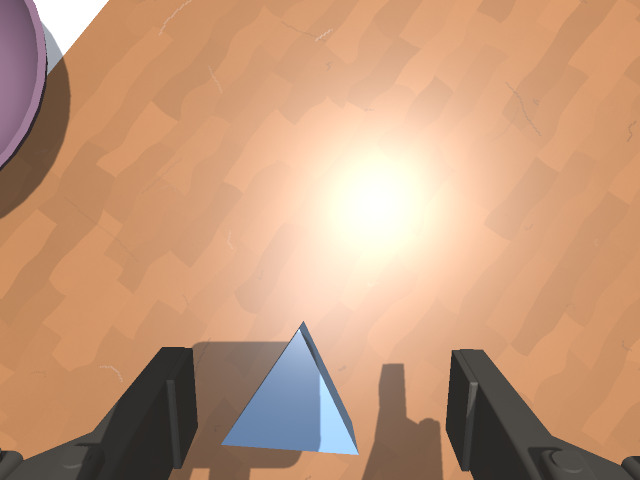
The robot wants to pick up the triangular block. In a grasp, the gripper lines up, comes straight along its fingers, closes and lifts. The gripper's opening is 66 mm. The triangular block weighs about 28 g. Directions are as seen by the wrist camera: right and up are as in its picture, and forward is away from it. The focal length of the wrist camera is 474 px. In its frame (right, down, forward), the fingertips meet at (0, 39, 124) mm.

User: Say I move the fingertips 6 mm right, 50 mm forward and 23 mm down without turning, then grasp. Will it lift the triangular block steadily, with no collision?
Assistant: No.

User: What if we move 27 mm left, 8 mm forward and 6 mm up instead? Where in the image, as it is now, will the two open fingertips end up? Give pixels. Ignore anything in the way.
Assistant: (105, 355) and (341, 357)

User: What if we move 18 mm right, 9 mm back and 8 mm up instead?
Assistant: (258, 365) and (530, 367)

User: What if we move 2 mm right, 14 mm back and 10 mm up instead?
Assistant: (187, 365) and (471, 367)
